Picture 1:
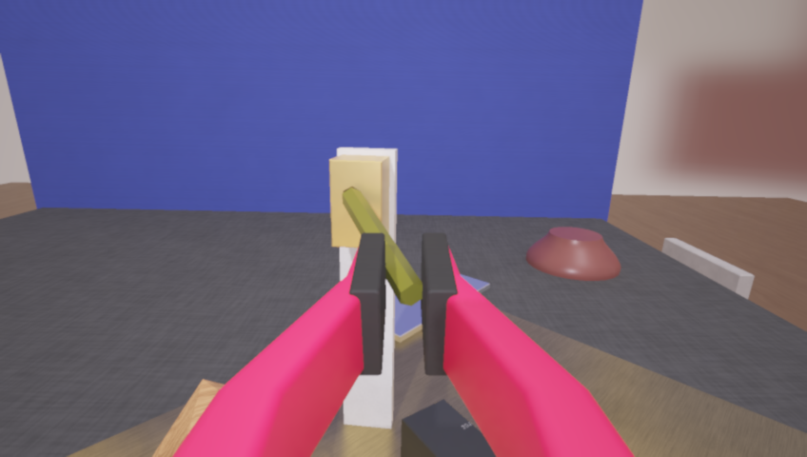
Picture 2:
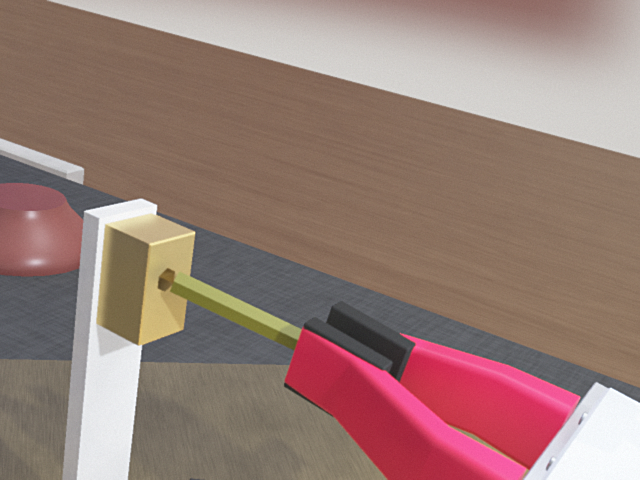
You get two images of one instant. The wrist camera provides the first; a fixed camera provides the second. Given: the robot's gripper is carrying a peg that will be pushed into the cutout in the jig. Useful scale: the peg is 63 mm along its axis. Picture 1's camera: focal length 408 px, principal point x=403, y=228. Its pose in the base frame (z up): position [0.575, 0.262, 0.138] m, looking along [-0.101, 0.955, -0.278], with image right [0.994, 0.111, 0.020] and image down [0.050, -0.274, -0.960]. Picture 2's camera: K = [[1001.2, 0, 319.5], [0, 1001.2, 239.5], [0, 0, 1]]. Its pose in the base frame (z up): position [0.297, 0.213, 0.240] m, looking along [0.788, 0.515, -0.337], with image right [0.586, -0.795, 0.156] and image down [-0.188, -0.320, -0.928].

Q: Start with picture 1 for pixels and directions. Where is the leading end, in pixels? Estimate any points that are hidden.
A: x=351, y=197

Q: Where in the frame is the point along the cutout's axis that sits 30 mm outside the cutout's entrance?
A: x=332, y=213

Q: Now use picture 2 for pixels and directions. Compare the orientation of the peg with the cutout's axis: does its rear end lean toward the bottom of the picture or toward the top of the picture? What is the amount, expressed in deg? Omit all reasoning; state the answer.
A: 0 deg

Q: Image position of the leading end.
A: x=174, y=281

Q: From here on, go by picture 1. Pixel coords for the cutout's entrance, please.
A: x=352, y=196

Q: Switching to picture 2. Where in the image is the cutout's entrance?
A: x=166, y=279

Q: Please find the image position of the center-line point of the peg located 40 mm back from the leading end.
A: x=279, y=331

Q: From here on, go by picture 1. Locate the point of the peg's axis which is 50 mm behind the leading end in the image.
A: x=396, y=268

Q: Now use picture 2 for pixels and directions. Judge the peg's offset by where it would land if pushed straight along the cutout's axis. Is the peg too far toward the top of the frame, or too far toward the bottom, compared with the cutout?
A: Too far toward the top

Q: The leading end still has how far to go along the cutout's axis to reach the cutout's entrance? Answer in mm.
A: 3.6 mm

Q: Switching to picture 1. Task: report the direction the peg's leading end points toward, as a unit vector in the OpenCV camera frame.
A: [-0.38, -0.52, 0.76]

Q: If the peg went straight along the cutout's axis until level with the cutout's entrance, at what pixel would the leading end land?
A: x=353, y=195

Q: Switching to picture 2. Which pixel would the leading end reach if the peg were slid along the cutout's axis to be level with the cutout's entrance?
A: x=167, y=277

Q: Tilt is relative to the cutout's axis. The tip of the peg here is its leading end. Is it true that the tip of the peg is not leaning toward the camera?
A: No

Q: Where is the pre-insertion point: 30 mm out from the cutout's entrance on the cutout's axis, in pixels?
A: x=231, y=310

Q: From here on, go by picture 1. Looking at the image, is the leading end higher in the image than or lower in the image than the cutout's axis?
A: higher

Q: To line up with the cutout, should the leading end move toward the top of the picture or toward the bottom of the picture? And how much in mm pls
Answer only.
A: down, 0.6 mm
